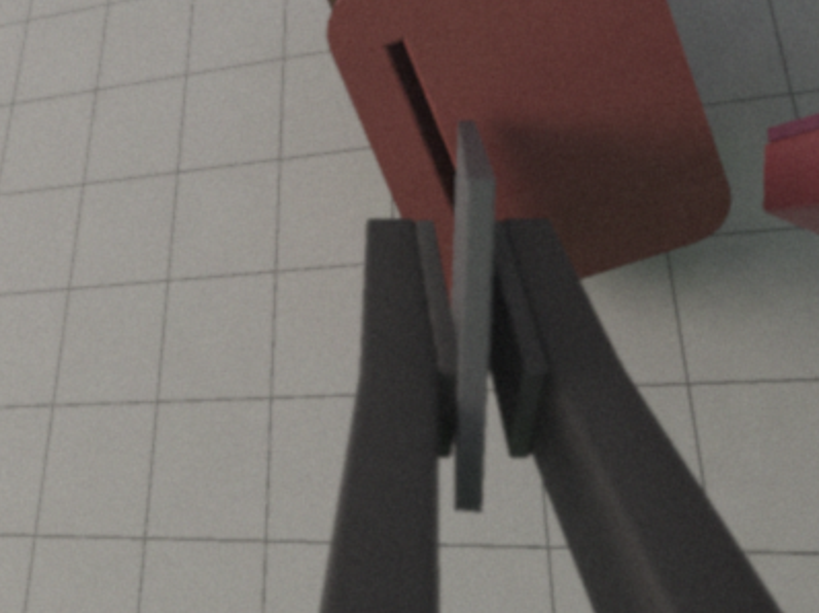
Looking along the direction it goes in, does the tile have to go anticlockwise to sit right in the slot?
Yes

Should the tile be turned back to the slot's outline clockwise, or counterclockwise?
counterclockwise

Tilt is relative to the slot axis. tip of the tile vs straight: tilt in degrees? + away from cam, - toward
+11°

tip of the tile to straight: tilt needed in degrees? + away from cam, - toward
-11°

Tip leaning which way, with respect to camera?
Away from the camera.

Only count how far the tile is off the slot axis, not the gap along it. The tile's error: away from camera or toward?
Away from the camera.

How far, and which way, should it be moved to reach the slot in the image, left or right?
4 mm left

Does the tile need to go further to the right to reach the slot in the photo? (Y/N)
N
